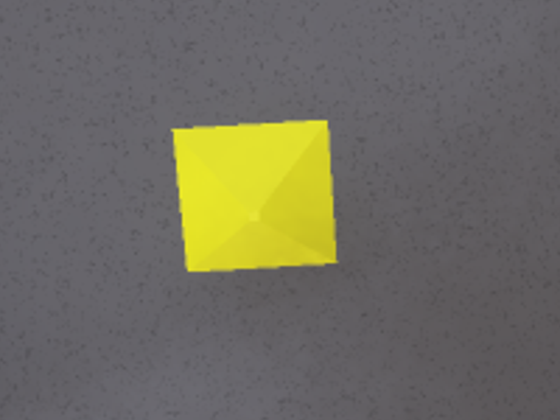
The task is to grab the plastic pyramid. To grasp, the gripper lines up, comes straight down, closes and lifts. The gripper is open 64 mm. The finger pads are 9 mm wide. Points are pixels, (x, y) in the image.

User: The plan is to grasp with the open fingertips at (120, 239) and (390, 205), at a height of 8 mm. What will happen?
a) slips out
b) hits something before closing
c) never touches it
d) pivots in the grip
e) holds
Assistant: a
